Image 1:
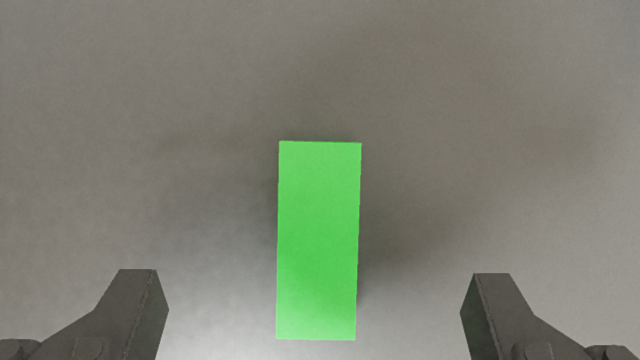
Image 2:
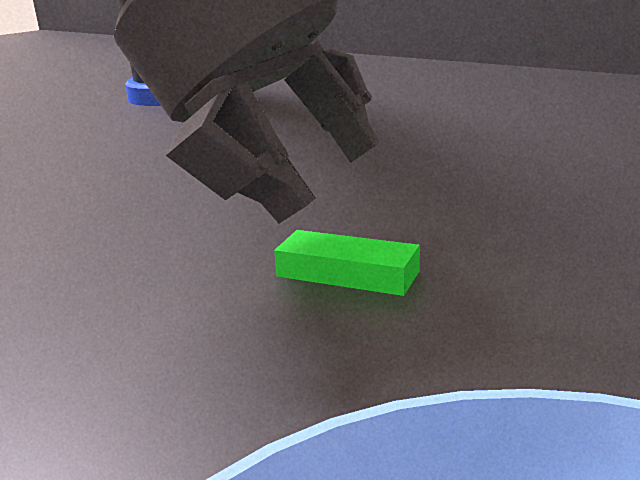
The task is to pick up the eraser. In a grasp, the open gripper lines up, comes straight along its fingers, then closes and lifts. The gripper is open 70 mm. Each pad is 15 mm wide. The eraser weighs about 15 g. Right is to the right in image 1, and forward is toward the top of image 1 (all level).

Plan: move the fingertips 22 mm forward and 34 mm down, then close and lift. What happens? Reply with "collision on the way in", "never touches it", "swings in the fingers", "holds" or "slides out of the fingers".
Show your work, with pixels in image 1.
Open fingertips: [198, 182] and [433, 185]
Their height above the table: 11 mm
Way in: clear.
The fingers overlap it by 8 mm from their tips.
Width at the pads: 23 mm
Once gripped, the pads press on it head-on.
Weight: about 15 g
Center of mass: [317, 238]
The pads can hold that.
Answer: holds

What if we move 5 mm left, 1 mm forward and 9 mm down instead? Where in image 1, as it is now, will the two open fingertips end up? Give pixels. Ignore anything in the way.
[152, 273] and [432, 276]

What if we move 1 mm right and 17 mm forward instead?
[166, 216] and [472, 219]

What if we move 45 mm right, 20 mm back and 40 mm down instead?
[345, 308] and [562, 310]
